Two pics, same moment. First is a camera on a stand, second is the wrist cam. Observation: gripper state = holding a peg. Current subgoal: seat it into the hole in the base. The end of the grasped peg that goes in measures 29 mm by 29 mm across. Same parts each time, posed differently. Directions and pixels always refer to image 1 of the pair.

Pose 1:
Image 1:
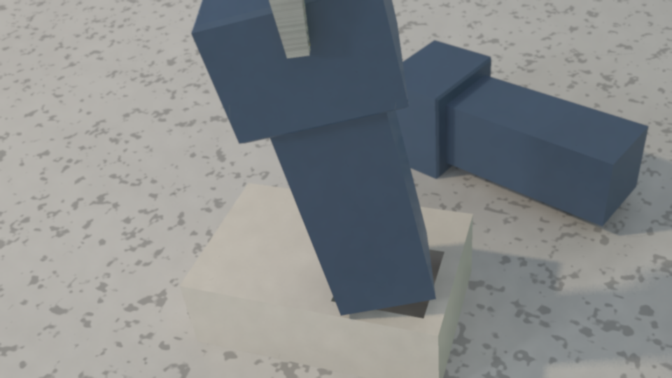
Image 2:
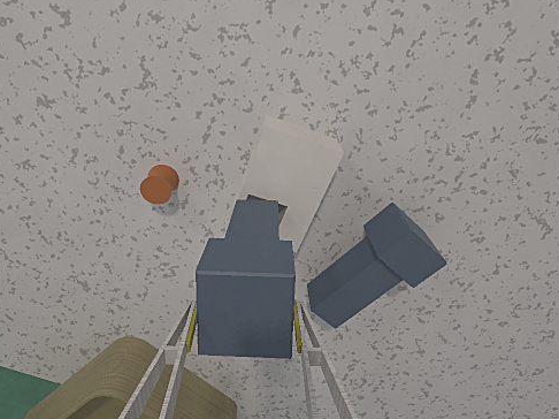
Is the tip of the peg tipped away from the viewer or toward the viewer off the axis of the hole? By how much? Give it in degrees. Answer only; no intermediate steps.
1° away
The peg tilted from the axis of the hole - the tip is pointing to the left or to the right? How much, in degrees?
9° right
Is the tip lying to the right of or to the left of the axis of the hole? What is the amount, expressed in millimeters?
1 mm left
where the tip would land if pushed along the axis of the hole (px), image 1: [386, 282]
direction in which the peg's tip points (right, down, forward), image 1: [0.26, 0.74, 0.62]
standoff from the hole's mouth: 5 mm

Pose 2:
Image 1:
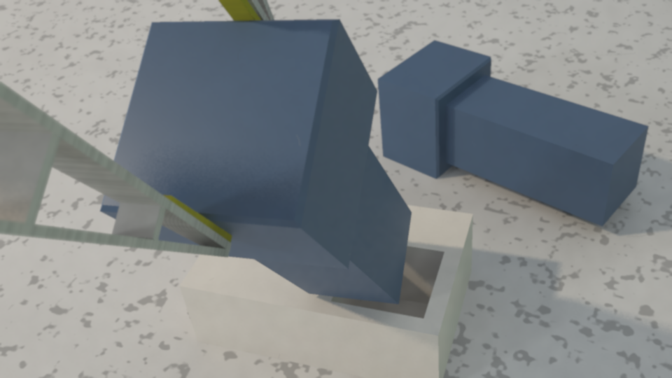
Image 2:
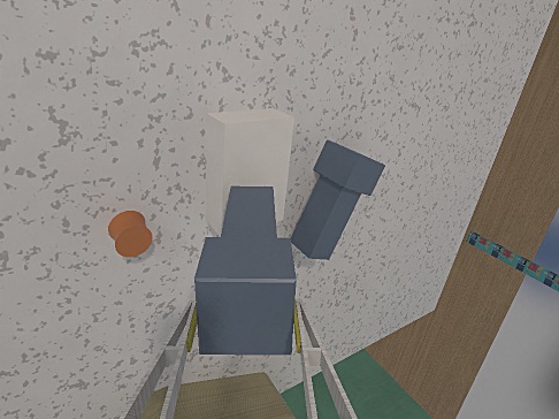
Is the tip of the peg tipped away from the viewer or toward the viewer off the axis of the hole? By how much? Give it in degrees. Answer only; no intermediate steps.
30° away
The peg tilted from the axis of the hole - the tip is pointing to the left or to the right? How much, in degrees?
13° right
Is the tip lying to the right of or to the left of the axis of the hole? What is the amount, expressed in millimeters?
8 mm left
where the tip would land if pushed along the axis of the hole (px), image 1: [362, 276]
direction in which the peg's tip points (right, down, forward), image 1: [0.29, 0.33, 0.90]
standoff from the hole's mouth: 10 mm

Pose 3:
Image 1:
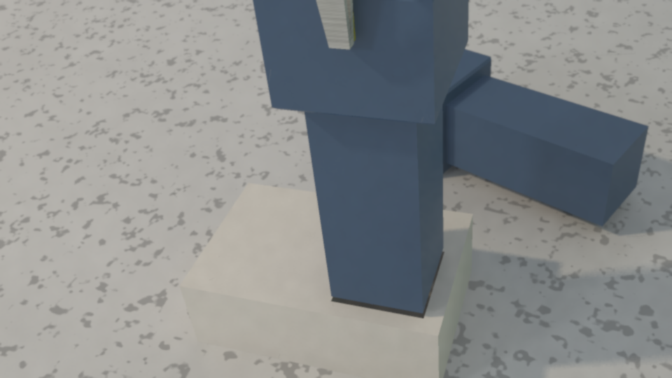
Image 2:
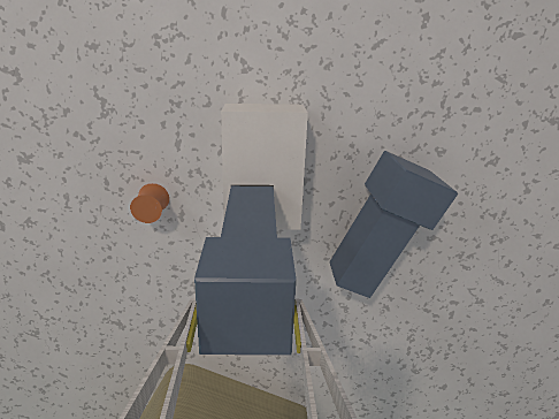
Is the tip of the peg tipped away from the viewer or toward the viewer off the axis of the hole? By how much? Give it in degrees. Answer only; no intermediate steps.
0°
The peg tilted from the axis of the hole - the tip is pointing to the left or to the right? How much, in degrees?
0°
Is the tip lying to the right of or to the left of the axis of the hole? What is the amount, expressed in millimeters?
0 mm
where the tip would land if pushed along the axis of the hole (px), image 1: [389, 275]
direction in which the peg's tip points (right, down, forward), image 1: [0.10, 0.78, 0.62]
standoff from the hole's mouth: 2 mm

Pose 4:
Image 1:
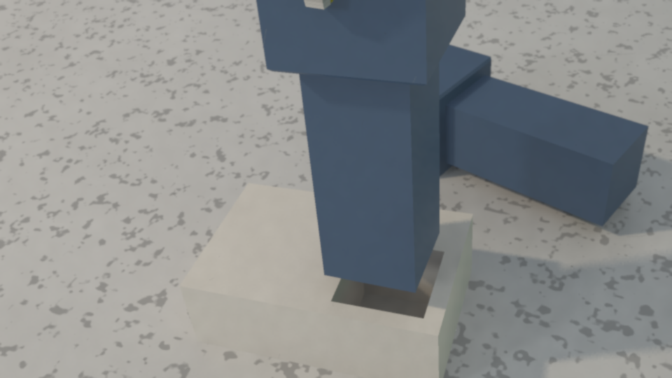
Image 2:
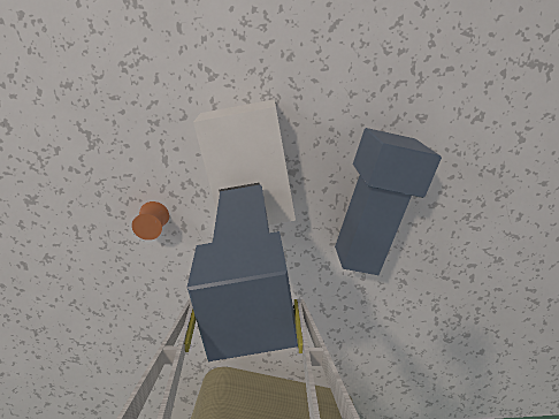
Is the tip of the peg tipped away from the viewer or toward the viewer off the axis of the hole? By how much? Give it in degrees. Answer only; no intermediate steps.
3° toward
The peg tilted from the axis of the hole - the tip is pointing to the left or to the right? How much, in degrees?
1° left
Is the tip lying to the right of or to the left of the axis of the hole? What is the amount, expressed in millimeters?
1 mm left
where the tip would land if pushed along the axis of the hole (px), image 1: [384, 271]
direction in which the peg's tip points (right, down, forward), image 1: [0.08, 0.81, 0.58]
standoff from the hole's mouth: 8 mm

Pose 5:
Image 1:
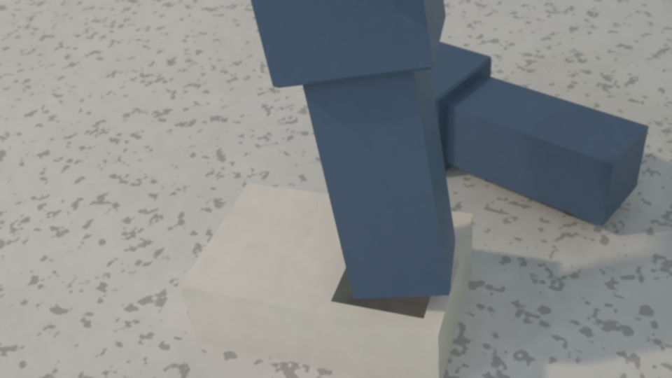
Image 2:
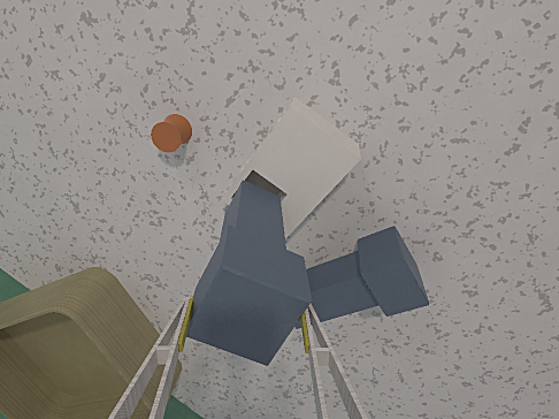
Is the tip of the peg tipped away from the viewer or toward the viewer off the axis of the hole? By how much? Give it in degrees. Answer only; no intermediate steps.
10° toward
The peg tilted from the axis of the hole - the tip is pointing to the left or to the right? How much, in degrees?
6° right
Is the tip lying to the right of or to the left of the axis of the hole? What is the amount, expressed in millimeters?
6 mm right
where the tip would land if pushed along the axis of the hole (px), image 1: [406, 278]
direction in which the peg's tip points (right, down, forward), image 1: [0.20, 0.87, 0.46]
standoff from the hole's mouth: 5 mm

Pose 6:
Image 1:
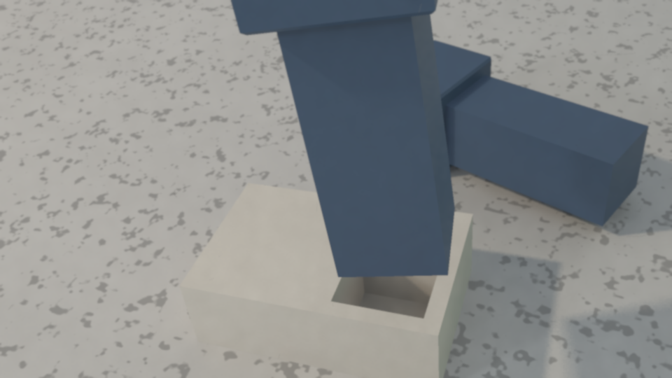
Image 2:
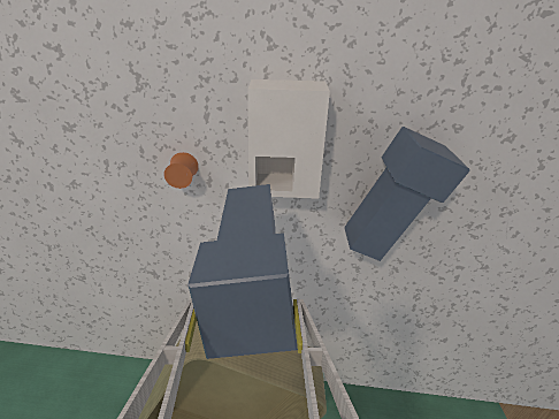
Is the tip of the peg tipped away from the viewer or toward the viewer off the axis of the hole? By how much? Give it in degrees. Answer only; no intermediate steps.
5° toward
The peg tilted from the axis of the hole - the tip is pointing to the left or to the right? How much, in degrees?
6° right
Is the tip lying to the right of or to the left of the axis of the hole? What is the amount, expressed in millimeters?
4 mm right
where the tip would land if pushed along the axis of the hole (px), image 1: [403, 315]
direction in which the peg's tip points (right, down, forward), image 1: [0.19, 0.82, 0.54]
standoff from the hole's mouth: 30 mm
